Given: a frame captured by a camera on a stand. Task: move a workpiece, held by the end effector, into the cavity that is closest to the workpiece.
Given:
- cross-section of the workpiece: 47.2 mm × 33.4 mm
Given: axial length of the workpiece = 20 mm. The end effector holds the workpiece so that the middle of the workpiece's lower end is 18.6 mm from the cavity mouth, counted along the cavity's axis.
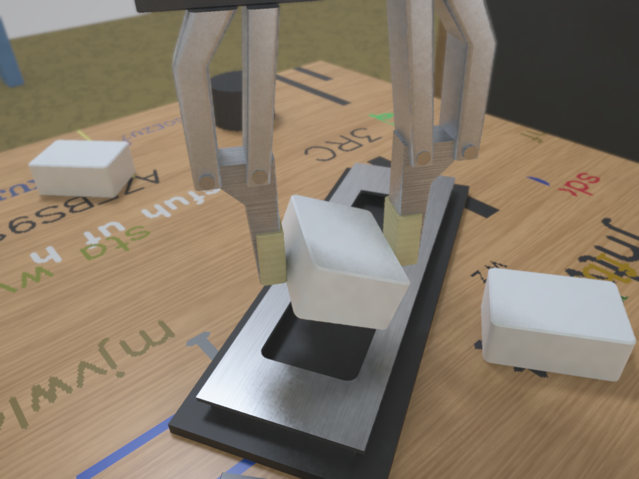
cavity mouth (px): (329, 320)
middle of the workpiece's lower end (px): (327, 281)
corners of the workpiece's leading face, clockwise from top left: (276, 239), (351, 253), (385, 330), (296, 318)
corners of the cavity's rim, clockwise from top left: (308, 271), (391, 290), (355, 383), (257, 355)
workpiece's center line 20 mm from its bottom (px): (347, 235)
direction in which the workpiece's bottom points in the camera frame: [-0.33, 0.82, 0.46]
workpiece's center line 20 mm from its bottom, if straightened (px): (326, 236)

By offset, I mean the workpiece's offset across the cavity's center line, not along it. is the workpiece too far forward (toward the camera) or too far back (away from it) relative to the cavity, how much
too far back, 0.9 mm

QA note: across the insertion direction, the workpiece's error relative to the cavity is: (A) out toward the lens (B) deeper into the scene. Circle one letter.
B

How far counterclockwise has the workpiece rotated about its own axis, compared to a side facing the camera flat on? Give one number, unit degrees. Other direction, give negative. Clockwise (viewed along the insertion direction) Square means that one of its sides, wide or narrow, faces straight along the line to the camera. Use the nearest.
26

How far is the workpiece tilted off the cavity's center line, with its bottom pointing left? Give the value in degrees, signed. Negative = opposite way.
21

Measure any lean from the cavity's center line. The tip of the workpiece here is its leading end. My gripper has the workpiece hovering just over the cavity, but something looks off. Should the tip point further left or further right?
Further right.

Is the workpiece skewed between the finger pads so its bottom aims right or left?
left

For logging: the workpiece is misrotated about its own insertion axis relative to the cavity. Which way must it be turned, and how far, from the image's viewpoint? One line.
clockwise 32 degrees

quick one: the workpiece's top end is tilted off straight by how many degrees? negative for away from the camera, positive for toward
-6°

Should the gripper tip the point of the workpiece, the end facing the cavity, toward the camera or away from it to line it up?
Away from it
